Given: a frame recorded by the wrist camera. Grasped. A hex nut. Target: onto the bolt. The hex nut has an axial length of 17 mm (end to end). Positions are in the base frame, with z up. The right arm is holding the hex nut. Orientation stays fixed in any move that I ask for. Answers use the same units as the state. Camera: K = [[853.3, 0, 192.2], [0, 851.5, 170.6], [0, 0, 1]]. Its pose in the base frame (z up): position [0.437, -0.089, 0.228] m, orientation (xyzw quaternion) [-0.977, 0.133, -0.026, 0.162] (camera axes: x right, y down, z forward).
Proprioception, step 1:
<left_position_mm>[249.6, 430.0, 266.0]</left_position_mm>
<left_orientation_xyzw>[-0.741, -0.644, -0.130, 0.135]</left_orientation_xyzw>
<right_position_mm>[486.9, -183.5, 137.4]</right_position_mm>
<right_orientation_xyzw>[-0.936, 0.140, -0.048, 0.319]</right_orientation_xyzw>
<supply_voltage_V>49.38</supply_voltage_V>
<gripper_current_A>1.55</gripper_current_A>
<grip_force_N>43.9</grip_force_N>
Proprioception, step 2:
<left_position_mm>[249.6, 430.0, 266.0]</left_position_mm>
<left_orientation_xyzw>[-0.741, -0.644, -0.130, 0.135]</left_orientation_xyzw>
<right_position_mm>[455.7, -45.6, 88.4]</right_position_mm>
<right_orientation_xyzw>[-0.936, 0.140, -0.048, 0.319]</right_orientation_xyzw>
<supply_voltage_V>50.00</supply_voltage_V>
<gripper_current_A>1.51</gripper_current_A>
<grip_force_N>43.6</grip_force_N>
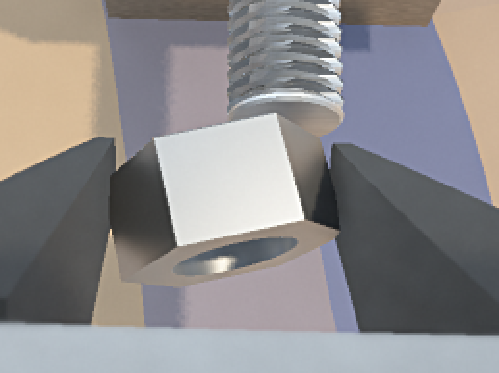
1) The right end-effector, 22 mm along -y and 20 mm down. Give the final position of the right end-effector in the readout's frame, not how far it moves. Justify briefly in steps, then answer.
Now at [455.7, -45.6, 88.4]
Move by [0.0, -22.0, -20.0]
x: 455.7 + 0.0 = 455.7
y: -45.6 - 22.0 = -67.6
z: 88.4 - 20.0 = 68.4
Final answer: [455.7, -67.6, 68.4]

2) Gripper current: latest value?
1.51 A

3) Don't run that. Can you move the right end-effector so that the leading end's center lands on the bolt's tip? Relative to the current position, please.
[13.5, 2.6, 1.1]
